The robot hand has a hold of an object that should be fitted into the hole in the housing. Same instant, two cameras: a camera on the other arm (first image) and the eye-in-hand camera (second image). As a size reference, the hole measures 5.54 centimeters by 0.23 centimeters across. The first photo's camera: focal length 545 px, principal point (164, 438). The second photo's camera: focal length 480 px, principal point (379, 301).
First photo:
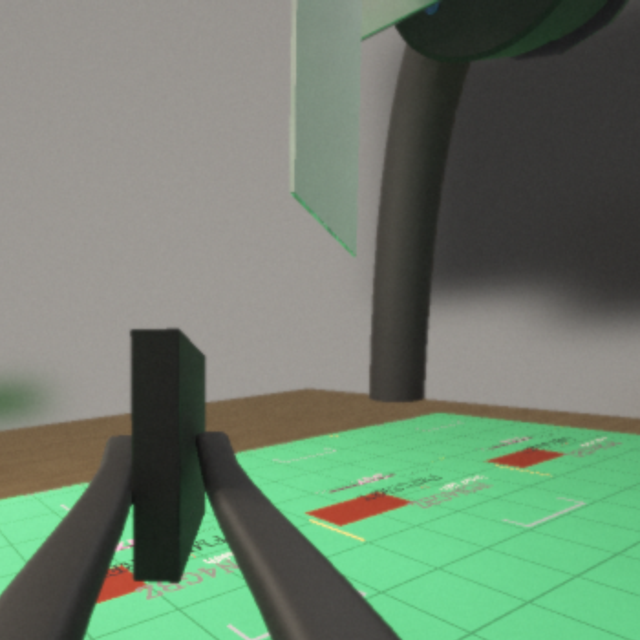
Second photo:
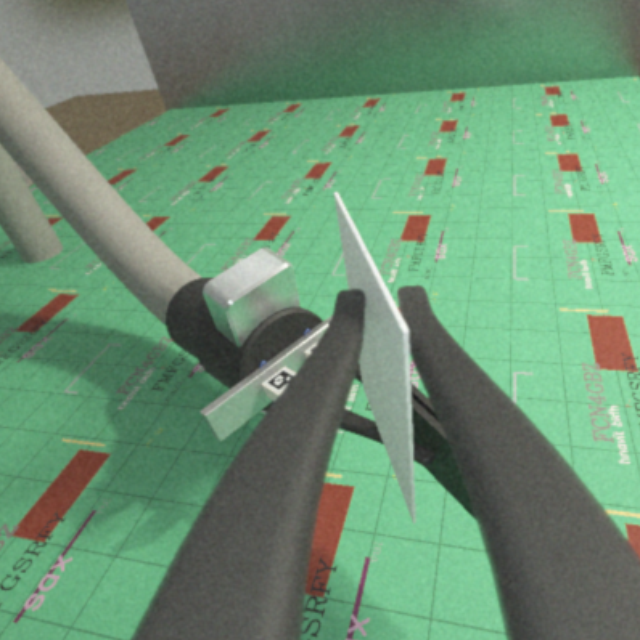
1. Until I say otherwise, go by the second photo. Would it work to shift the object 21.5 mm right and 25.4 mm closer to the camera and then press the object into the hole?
No. That move goes the wrong way. Twist the object 22° counterclockwise, as seen from its back end. Move the object 21.5 mm right and 25.4 mm farther from the camera. Then guide it straight in.
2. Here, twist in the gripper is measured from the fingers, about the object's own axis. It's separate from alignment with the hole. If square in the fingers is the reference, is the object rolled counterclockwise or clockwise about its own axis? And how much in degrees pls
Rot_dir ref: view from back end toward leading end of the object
16° counterclockwise
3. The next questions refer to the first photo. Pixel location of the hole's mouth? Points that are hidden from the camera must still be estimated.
(177, 346)
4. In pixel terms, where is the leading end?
(329, 231)
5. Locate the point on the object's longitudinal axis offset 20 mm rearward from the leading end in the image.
(331, 135)
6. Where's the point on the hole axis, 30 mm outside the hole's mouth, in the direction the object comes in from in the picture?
(176, 207)
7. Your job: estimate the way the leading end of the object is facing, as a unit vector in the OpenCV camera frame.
[0.01, 1.00, 0.09]
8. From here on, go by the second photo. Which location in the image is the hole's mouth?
(443, 423)
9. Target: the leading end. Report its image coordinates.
(386, 448)
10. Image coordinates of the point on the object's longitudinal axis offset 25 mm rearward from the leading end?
(382, 406)
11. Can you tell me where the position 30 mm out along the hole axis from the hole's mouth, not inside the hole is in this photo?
(446, 379)
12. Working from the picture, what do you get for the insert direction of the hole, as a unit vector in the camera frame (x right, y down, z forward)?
[0.06, 0.72, 0.69]
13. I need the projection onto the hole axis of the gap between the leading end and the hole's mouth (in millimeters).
24.5
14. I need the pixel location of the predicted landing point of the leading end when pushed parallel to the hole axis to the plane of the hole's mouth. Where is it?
(389, 481)
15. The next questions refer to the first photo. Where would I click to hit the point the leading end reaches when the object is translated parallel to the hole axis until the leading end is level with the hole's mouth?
(327, 345)
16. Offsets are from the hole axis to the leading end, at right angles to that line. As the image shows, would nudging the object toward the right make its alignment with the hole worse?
Yes
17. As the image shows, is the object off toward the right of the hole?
Yes
